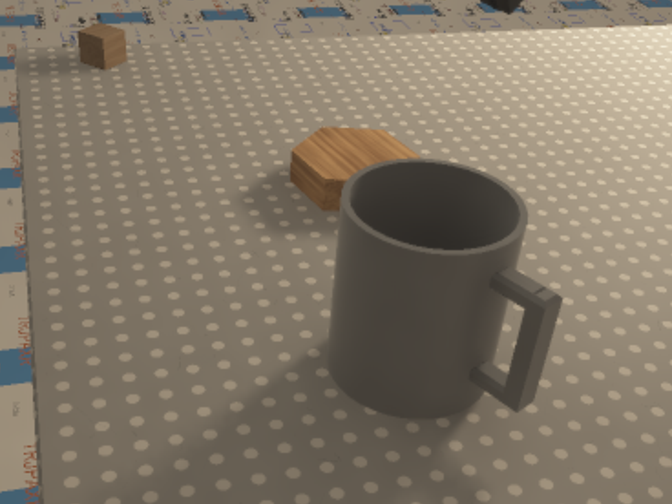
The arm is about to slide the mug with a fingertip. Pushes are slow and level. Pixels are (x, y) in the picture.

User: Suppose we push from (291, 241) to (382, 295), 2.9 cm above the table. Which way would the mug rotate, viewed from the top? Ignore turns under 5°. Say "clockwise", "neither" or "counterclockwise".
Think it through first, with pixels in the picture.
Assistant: In the picture, it goes mostly right.
The center of mass is at (427, 305). Projected to the push's height, it's at (425, 321).
The push's line passes through the center of mass.
Pushing right, through the center of mass, slides it with almost no turn.
Answer: neither
